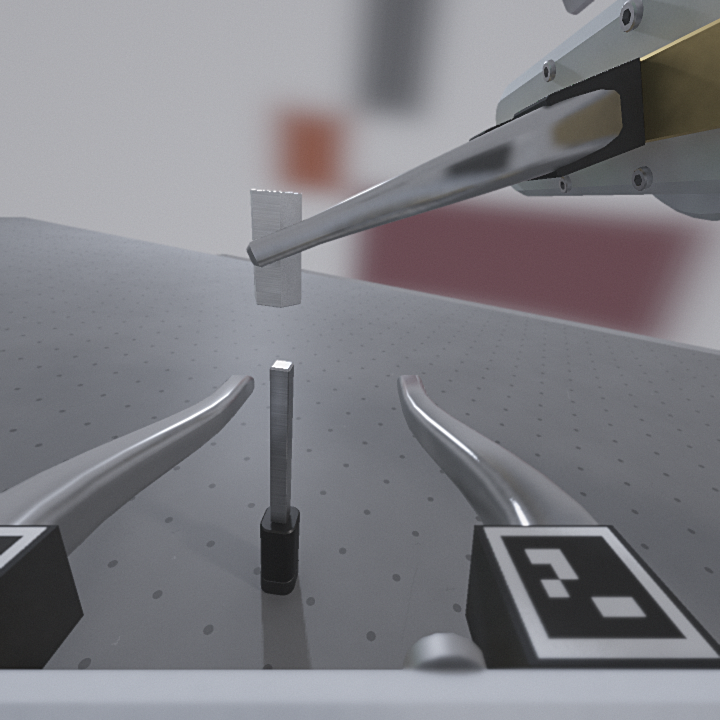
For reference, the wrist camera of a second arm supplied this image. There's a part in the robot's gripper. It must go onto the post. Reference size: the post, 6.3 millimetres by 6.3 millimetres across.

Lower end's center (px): (277, 301)
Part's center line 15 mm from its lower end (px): (276, 249)
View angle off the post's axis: 65°
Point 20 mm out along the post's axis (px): (282, 304)
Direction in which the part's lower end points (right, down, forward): [-0.08, 0.91, 0.40]
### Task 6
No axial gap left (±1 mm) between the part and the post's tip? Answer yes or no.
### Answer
No
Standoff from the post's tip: 20.7 mm
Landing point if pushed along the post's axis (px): (277, 364)
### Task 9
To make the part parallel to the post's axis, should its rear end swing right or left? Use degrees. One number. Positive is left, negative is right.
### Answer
-1
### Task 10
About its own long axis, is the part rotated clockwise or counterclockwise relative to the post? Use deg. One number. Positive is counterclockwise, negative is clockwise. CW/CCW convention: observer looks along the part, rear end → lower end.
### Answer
-6
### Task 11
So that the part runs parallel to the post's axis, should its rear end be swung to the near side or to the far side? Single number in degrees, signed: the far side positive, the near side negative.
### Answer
0
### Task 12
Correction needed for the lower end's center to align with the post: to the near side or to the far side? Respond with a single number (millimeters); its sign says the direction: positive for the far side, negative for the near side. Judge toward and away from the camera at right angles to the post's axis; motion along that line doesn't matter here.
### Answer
-0.4
